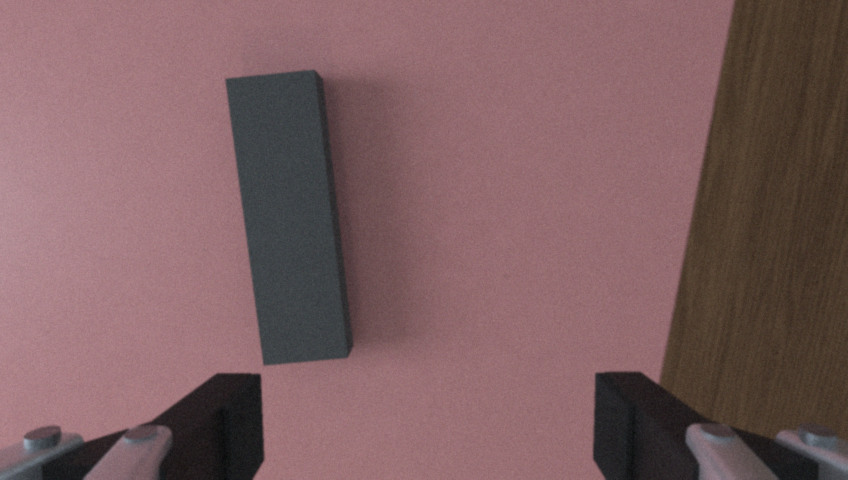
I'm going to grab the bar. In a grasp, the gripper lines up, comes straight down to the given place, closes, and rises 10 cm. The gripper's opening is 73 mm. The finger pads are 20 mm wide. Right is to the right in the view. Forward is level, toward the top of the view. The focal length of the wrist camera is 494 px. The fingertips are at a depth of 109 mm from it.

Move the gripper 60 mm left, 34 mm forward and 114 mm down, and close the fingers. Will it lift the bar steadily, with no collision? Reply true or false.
true

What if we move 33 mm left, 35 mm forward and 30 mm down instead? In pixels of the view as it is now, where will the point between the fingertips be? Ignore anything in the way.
(308, 242)

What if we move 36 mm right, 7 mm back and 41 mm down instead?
(546, 376)
